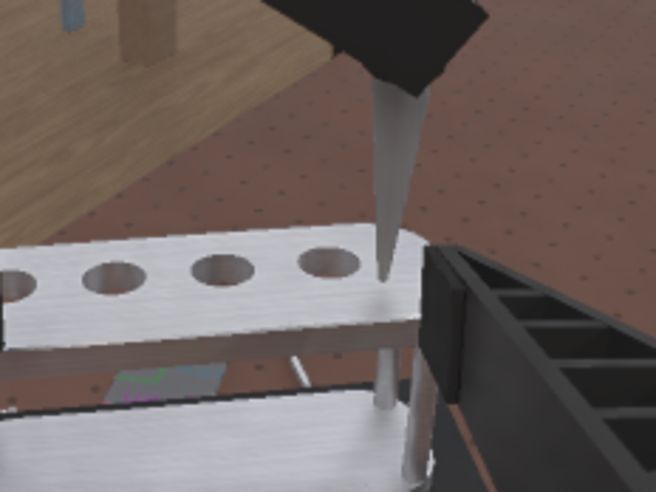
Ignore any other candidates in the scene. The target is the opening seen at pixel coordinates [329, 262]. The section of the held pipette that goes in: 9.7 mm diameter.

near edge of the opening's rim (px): x=327, y=278
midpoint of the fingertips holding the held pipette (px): x=432, y=28
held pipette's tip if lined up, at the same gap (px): x=329, y=253
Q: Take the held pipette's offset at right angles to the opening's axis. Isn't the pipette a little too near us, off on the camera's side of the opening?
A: Yes
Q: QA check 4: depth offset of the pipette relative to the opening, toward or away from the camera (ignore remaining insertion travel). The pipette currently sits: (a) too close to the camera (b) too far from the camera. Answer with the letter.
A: a
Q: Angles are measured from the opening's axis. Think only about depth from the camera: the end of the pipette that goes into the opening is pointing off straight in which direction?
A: Away from the camera
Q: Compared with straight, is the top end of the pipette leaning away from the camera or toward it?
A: Toward
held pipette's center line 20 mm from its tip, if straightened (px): x=389, y=174
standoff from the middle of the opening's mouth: 1.9 mm
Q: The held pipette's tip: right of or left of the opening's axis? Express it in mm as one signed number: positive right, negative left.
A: 9.6
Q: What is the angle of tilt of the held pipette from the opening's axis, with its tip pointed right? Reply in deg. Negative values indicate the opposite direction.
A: -1
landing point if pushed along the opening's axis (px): x=381, y=287
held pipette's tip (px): x=382, y=278
